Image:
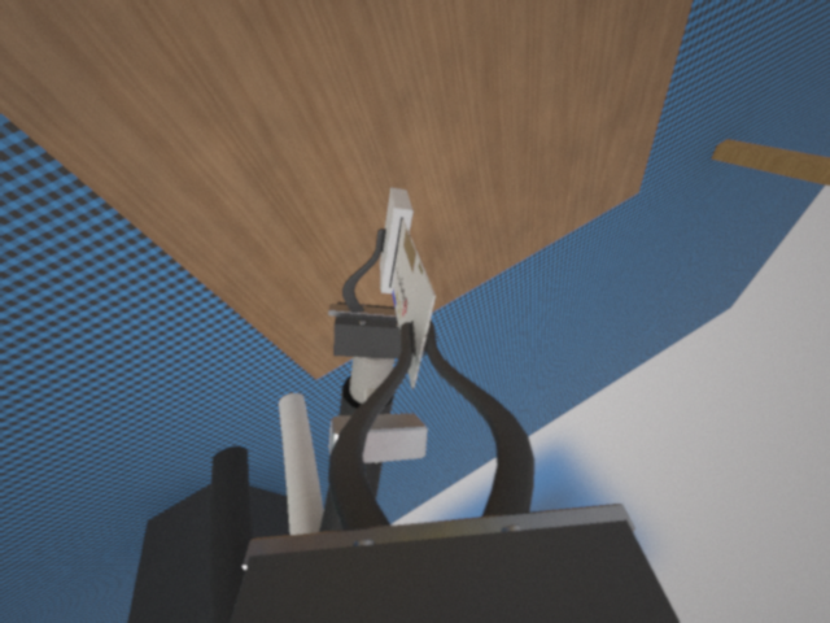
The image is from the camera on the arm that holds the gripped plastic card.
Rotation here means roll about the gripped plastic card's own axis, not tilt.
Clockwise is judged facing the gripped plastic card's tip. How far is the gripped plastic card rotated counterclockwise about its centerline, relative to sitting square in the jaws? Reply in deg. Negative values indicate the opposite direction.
14
